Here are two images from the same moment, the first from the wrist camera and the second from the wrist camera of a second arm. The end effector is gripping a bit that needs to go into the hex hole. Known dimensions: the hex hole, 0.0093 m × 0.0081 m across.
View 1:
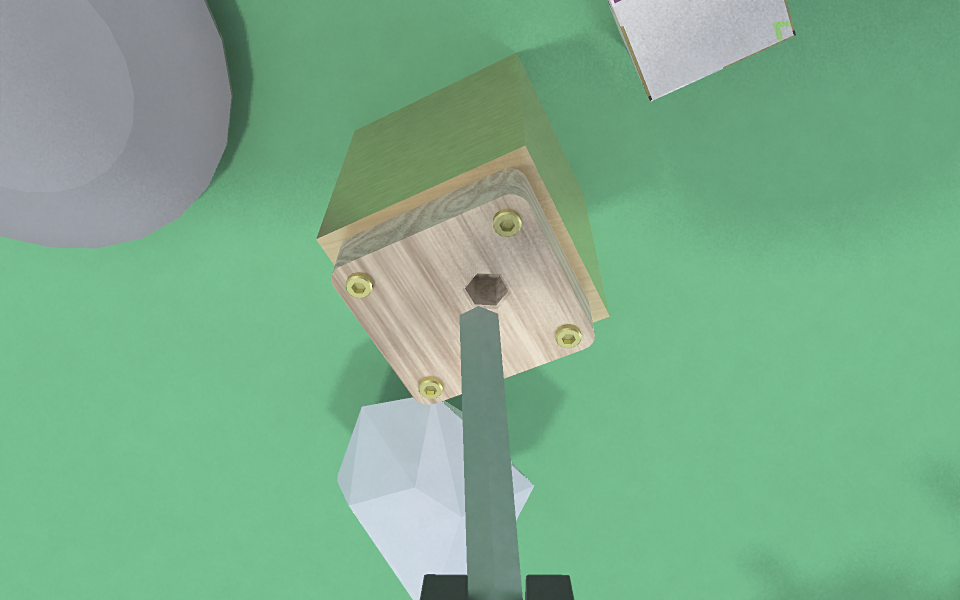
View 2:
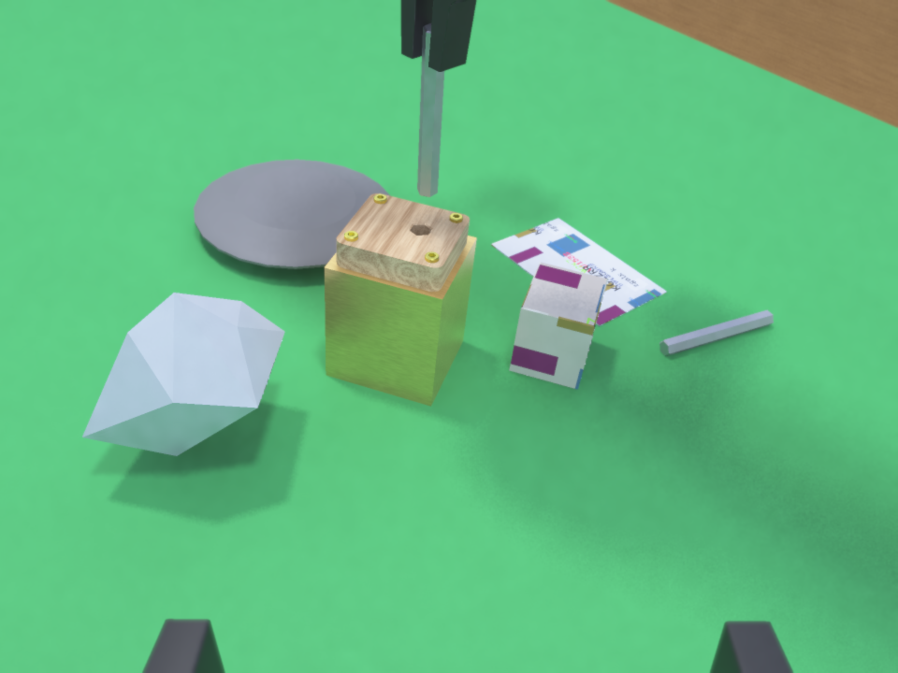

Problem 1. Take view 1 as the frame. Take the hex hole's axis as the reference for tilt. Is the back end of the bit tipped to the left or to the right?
right

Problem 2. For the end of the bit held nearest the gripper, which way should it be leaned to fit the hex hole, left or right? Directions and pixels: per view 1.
left

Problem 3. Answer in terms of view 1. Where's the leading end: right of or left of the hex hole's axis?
left

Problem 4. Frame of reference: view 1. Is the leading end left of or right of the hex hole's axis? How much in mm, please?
2 mm left

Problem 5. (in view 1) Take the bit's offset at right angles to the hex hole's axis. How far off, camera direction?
4 mm too close to the camera.

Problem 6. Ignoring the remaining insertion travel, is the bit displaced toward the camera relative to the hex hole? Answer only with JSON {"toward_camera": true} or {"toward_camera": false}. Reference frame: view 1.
{"toward_camera": true}

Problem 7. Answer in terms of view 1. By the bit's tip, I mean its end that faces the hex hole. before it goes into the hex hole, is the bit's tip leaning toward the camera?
yes

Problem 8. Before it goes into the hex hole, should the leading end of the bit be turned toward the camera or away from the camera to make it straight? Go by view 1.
away
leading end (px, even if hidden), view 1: (478, 320)
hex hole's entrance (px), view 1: (486, 291)
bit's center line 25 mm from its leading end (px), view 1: (484, 418)
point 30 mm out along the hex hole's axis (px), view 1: (486, 383)
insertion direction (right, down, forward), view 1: [0.01, -0.57, 0.82]
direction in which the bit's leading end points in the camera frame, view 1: [-0.04, -0.65, 0.76]
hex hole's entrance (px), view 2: (420, 229)
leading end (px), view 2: (427, 191)
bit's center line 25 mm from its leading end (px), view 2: (429, 139)
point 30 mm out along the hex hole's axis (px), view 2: (425, 165)
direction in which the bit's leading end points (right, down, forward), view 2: [-0.06, 0.69, 0.72]
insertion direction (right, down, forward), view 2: [-0.09, 0.76, 0.65]
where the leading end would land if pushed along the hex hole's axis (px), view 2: (424, 224)
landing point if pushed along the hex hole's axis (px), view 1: (479, 276)

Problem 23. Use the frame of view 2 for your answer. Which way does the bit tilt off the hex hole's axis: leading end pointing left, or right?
right

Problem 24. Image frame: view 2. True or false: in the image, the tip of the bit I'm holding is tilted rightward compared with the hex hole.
True

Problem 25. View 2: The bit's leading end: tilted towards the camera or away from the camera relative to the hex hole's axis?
away

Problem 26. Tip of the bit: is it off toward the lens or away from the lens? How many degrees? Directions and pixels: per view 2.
Away from the lens, 6.0°
